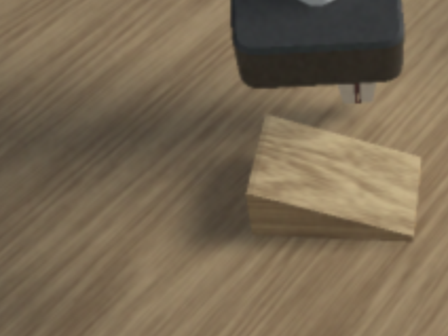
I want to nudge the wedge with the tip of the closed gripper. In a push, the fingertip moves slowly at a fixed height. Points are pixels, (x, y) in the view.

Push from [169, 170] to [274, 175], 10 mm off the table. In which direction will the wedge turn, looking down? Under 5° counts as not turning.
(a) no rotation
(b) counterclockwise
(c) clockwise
a
